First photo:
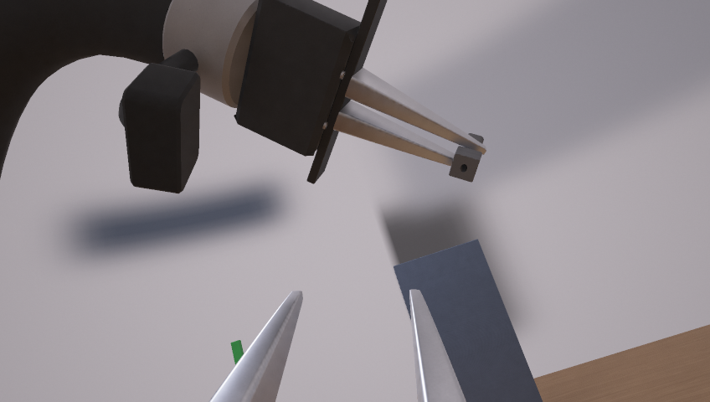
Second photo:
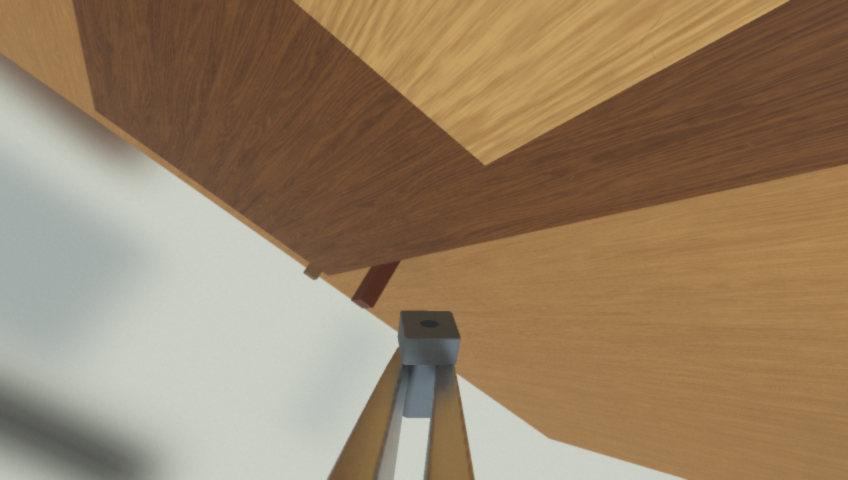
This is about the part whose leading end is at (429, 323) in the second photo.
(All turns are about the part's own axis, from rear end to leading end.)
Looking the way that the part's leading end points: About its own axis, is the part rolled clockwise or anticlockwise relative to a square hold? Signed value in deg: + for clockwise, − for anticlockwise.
12
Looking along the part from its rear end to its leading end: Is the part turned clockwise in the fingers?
Yes
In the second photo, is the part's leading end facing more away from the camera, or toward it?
Toward
